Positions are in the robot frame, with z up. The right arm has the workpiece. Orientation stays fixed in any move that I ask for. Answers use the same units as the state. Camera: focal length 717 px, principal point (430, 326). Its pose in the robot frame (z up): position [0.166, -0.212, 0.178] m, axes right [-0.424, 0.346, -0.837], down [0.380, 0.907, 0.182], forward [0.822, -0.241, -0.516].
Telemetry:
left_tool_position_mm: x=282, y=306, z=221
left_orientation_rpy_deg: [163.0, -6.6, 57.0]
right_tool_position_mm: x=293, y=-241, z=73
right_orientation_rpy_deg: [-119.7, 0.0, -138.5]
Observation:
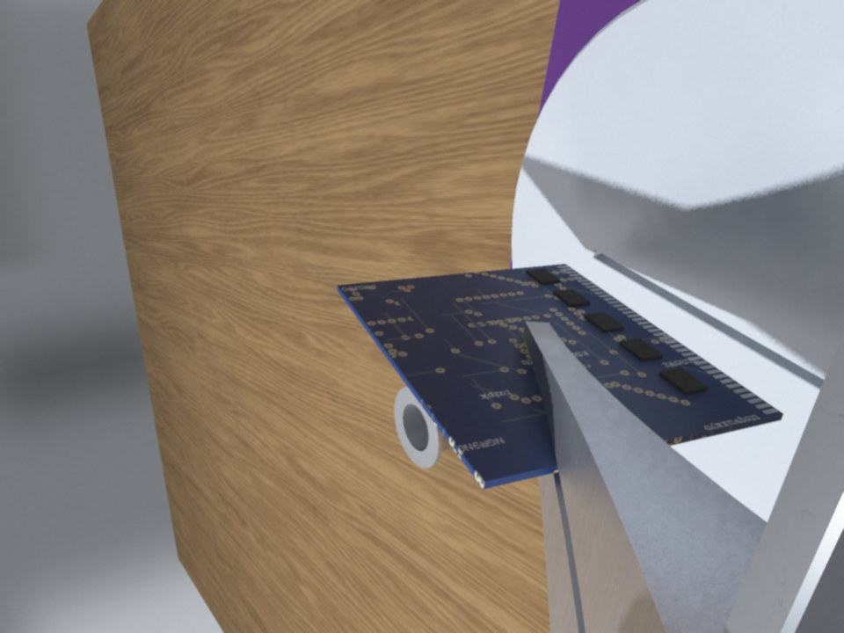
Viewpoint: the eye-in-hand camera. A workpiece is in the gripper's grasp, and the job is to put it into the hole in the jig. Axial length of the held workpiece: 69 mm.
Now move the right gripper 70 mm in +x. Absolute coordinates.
x=363, y=-241, z=73

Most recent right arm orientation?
[-119.7, 0.0, -138.5]
